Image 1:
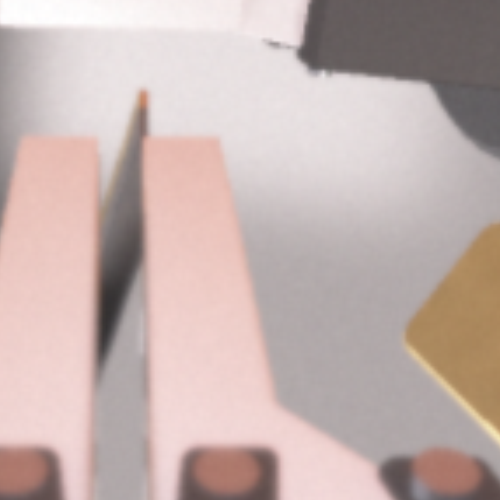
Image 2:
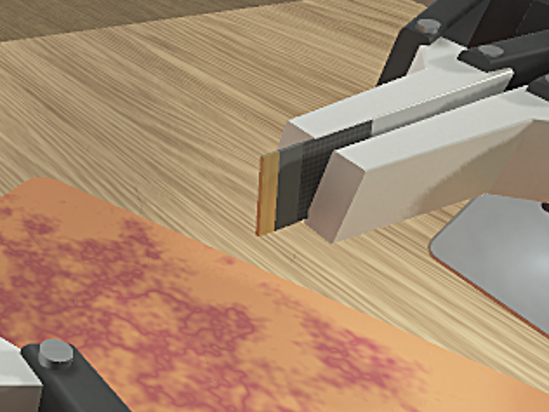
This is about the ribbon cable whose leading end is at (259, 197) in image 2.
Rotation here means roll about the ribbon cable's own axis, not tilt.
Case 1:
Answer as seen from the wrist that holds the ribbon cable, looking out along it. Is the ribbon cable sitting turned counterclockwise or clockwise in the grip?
Clockwise
